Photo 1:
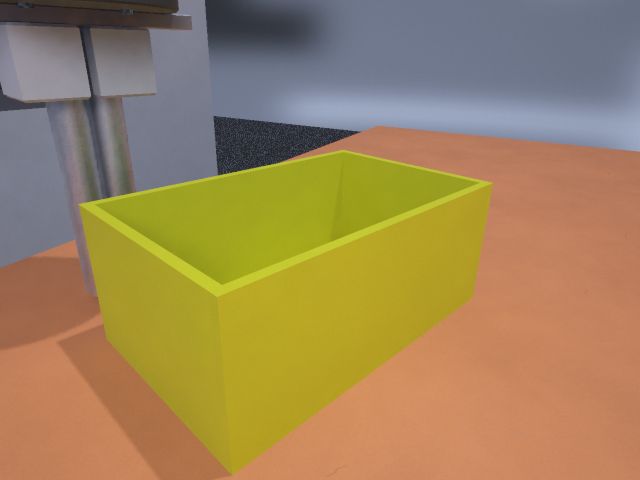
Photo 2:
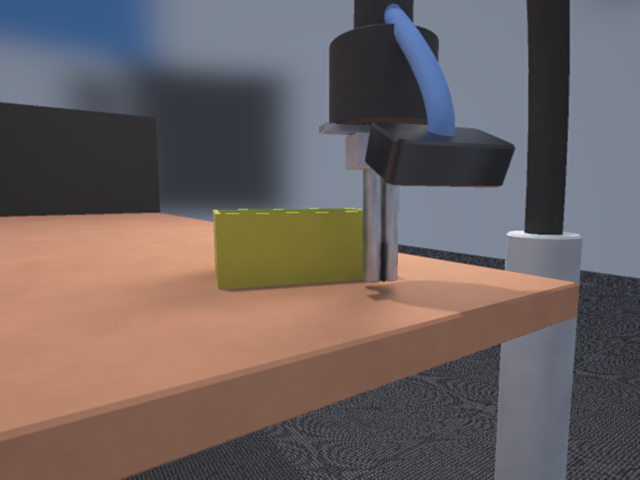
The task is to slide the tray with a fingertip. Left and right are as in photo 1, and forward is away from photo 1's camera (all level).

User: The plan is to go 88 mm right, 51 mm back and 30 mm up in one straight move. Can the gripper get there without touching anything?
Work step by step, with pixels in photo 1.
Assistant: Path of the gripper's tip: [118, 285] to [297, 287]
Height above the table: 6 mm to 36 mm
After 24 mm, a finger hits the tray at [166, 224].
Answer: No
